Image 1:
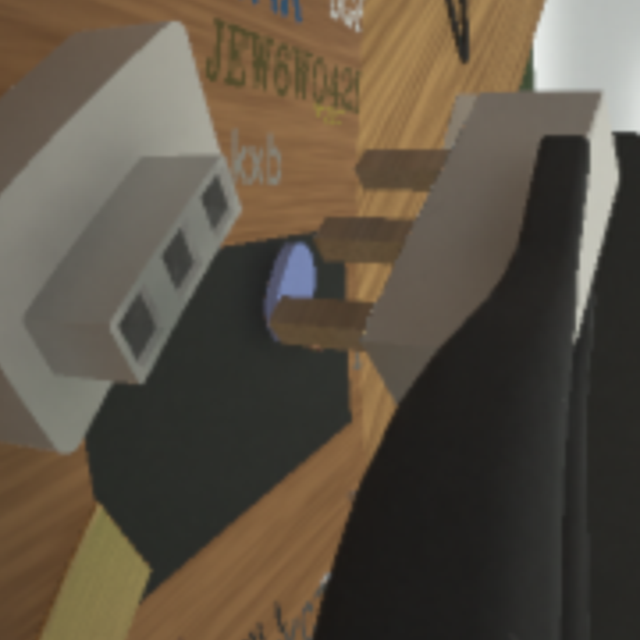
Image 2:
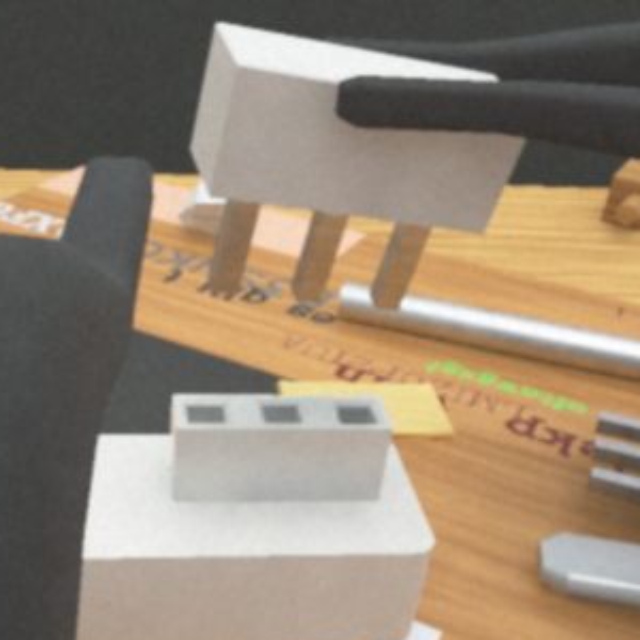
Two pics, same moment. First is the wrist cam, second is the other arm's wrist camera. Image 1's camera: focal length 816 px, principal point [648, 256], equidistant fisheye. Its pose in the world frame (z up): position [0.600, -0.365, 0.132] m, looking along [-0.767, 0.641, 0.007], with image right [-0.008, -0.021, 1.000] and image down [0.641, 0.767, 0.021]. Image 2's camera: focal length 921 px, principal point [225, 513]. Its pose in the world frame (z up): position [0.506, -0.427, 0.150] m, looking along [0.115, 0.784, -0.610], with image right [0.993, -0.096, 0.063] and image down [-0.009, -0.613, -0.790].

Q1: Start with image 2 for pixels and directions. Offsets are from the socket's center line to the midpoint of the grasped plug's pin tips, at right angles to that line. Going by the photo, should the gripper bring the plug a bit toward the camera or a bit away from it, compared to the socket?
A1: A bit away from the camera, 4 mm.
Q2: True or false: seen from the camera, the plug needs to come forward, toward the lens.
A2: False
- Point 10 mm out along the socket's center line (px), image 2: [288, 354]
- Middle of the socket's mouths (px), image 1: [182, 259]
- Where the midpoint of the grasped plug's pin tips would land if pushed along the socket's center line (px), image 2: [288, 425]
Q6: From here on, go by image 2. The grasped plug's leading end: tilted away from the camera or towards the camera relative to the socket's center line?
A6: Away
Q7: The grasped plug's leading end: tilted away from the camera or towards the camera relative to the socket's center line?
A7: Away
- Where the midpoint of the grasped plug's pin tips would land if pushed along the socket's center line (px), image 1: [170, 236]
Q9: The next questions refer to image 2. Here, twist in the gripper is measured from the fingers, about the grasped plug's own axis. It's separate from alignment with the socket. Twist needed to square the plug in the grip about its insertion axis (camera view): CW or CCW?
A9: CW
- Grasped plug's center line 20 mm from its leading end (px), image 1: [485, 244]
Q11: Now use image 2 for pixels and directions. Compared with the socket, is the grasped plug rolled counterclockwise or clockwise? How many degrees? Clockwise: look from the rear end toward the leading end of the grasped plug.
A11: Counterclockwise, 6°
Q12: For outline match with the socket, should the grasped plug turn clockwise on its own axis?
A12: Yes
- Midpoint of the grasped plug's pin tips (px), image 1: [325, 238]
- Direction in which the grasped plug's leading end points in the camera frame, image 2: [-0.22, 0.71, 0.66]
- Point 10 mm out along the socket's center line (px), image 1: [249, 261]
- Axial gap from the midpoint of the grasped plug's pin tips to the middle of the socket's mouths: 21 mm
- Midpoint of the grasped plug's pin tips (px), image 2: [305, 295]
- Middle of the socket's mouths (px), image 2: [282, 411]
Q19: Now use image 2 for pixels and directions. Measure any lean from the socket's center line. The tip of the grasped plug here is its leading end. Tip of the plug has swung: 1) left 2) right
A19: 1
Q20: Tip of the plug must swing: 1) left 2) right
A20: 2
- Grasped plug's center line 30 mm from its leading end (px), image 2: [376, 72]
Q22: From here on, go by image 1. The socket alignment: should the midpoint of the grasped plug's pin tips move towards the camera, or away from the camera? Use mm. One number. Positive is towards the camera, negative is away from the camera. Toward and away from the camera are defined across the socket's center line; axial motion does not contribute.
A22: -3
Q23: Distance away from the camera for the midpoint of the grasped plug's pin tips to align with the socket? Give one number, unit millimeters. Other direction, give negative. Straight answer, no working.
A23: 3
